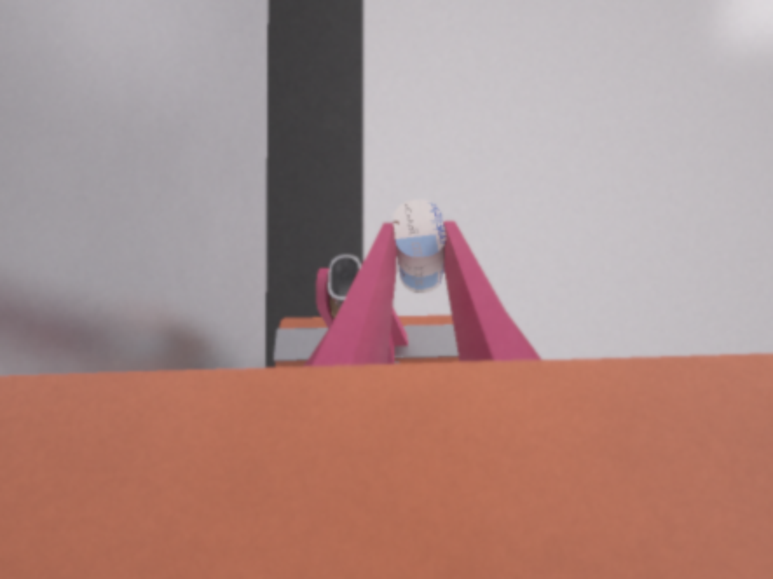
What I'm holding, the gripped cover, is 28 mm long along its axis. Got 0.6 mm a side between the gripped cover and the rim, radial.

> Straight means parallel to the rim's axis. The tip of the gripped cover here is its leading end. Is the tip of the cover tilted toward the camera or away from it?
toward
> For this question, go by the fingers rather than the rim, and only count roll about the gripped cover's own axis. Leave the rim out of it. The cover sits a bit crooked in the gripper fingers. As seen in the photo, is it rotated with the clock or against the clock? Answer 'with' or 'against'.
against
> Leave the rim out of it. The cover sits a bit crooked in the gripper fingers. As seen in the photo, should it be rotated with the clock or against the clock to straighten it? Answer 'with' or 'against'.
with
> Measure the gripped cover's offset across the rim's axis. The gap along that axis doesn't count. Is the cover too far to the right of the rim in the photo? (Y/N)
Y
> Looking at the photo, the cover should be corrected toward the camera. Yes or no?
No
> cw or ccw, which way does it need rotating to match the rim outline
cw
